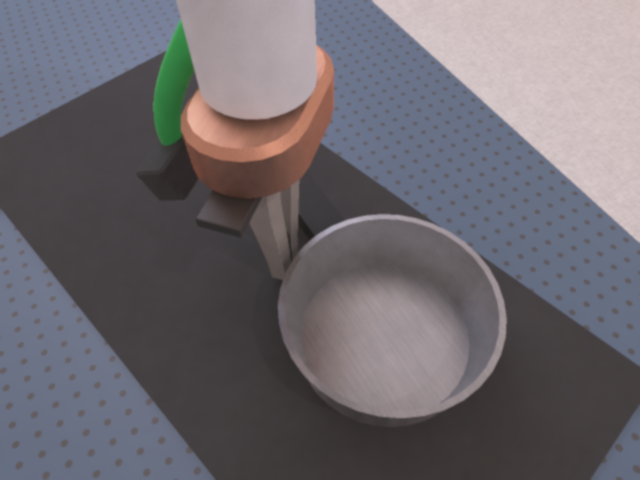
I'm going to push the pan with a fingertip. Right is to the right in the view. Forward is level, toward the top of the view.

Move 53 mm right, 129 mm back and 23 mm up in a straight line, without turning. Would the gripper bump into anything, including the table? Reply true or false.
true
